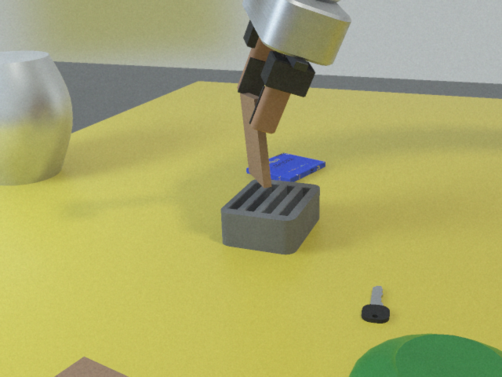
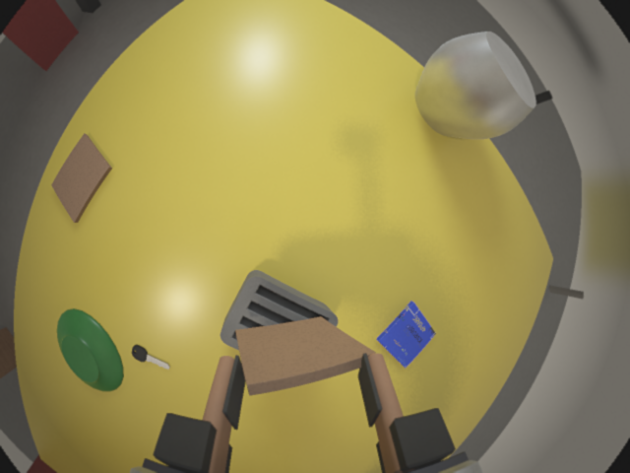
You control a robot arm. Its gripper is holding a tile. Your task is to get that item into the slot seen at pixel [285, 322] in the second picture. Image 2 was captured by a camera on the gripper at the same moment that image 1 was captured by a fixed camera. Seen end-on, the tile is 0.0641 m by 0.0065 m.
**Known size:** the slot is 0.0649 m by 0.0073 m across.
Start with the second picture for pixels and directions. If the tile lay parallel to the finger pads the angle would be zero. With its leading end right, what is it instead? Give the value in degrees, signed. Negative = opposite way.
-19
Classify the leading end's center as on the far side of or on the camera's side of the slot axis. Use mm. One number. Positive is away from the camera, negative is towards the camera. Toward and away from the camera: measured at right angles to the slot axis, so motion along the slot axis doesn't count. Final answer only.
-5.0
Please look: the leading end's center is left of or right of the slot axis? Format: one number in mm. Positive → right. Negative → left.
-5.2
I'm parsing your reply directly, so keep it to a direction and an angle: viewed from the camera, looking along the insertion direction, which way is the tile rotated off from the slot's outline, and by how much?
counterclockwise 33°
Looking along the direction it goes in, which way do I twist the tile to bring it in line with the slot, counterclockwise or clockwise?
Twist it 33° clockwise.
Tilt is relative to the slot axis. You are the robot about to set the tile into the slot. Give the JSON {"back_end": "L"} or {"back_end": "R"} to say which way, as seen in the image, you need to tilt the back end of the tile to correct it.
{"back_end": "L"}
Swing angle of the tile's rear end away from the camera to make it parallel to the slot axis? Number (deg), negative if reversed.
2
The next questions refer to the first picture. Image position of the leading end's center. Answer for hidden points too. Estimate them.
(259, 179)
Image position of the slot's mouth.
(263, 196)
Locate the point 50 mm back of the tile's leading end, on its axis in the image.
(253, 119)
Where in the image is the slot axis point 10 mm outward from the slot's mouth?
(262, 185)
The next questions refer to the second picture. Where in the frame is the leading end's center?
(280, 327)
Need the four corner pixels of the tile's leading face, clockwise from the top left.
(235, 329), (320, 316), (321, 324), (236, 338)
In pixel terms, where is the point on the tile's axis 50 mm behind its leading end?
(303, 357)
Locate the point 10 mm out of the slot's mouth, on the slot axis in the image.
(287, 327)
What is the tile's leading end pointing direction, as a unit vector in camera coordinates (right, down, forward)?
[-0.37, 0.02, 0.93]
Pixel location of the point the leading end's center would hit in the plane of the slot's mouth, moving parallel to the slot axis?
(277, 318)
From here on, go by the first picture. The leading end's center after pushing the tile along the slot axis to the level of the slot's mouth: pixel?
(260, 199)
